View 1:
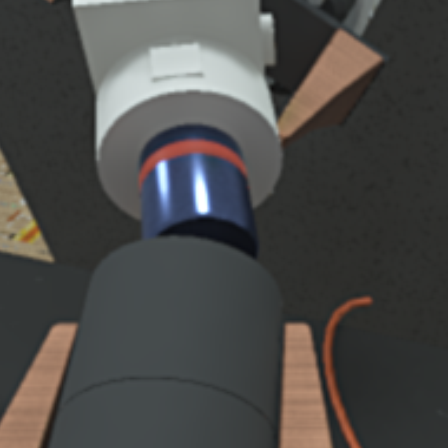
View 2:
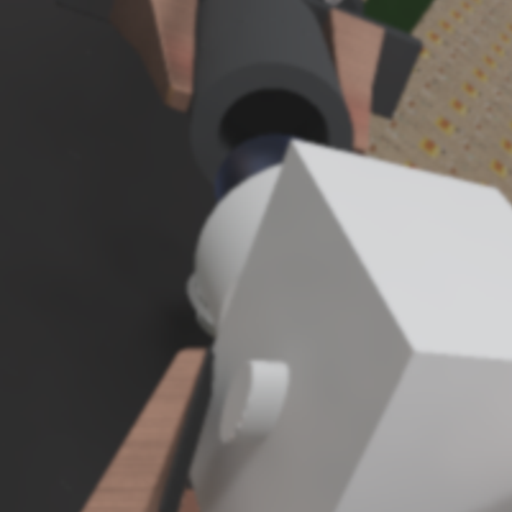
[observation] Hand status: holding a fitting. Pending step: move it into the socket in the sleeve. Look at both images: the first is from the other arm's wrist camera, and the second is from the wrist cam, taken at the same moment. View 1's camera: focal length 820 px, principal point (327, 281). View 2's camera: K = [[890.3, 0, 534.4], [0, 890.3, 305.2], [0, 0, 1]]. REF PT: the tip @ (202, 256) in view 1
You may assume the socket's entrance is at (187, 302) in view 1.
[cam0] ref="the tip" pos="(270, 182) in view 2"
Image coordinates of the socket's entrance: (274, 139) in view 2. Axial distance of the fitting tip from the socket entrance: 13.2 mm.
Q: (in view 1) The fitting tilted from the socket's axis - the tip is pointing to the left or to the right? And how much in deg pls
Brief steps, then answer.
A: Tip at (202, 256)
50 mm back along its center line: (182, 88)
If it were straight, that would be at (225, 88)
The difference has a component of 41.8 px to the left
At about 4.65 px/mm, that's 41.8 / 4.65 = 9.0 mm
Its rear end leans asin(9.0 / 50) = 10° that way, so its tip points to the right
So: 10° right

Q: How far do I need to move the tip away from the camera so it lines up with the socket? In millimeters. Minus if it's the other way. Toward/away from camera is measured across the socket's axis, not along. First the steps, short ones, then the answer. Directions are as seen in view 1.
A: View 1: tip at (202, 256), socket at (187, 302)
View 2: tip at (270, 182), socket at (274, 139)
Let g be the gap along the axis, d the offset away from view 1's camera, and s the offset to the right in view 1
s ≈ 1.5 mm
In view 1 it looks 8.5 mm out along the axis: 0.78 g - 0.62 d = 8.5
In view 2 it looks 7.8 mm out along the axis: 0.42 g + 0.87 d - 0.24 s = 7.8
Solving: g = 13.3 mm, d = 3.0 mm
So: -3.0
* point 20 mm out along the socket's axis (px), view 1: (199, 217)
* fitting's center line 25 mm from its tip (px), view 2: (307, 254)
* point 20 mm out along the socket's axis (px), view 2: (283, 185)
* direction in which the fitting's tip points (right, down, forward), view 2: [-0.45, -0.59, 0.67]
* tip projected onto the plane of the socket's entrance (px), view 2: (265, 151)
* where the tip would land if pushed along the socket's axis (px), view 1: (194, 314)
